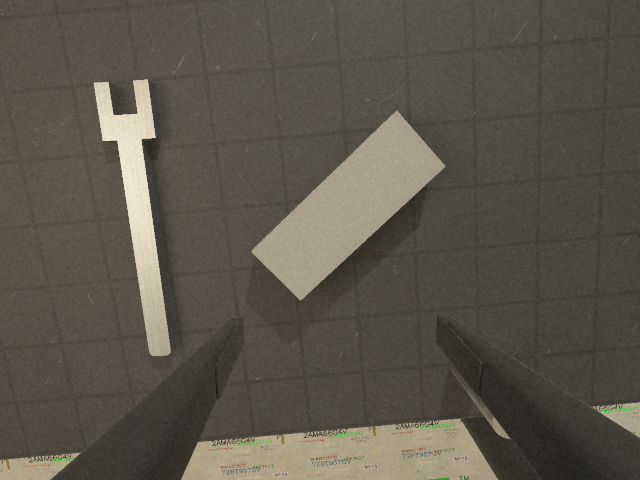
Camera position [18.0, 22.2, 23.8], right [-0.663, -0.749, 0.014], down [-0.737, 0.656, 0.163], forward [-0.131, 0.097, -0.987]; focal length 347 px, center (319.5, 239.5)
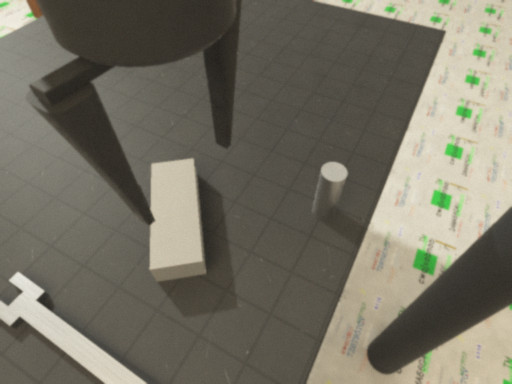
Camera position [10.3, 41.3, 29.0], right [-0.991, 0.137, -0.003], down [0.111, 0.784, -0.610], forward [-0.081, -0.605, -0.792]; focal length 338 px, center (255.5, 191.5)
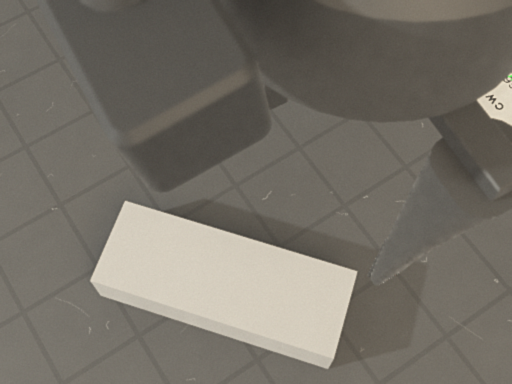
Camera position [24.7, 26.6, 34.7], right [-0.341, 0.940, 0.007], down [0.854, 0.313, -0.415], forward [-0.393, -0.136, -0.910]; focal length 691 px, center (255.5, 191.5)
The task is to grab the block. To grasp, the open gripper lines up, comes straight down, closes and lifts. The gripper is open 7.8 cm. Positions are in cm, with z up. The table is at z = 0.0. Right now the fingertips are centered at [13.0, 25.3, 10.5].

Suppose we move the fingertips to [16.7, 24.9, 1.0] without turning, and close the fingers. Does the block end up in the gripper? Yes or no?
No

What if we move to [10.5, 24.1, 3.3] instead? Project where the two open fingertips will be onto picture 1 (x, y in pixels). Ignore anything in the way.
[310, 295] and [437, 295]

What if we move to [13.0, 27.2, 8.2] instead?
[223, 333] and [387, 332]

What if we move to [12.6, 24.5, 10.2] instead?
[266, 320] and [455, 319]

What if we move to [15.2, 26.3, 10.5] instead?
[187, 306] and [382, 305]

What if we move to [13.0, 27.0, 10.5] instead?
[213, 356] and [404, 354]

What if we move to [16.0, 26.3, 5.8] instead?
[209, 263] and [357, 262]

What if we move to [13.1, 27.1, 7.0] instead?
[231, 320] and [384, 319]
